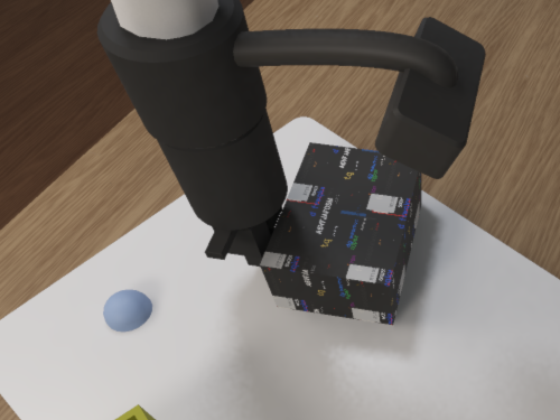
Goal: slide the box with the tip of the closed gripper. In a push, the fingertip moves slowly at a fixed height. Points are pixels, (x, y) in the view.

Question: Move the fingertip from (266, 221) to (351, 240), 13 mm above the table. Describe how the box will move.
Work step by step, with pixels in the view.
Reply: In the view, it goes mostly right.
The center of mass is at (350, 231). Projected to the push's height, it's at (351, 241).
The push's line passes through the center of mass.
Pushing right, through the center of mass, slides it with almost no turn.
Answer: It slides along with almost no turn.
